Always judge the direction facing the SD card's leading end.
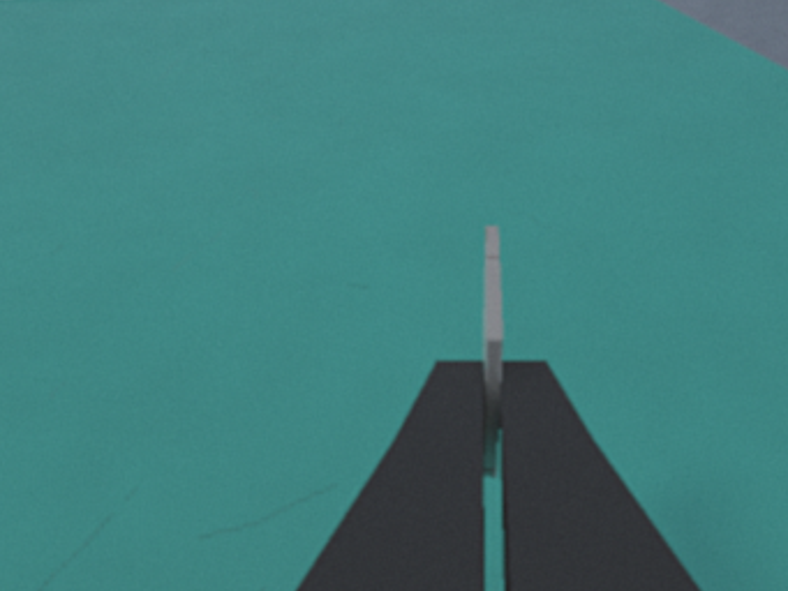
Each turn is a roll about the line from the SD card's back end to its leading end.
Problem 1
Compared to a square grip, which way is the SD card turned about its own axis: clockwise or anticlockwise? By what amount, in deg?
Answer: 2° anticlockwise
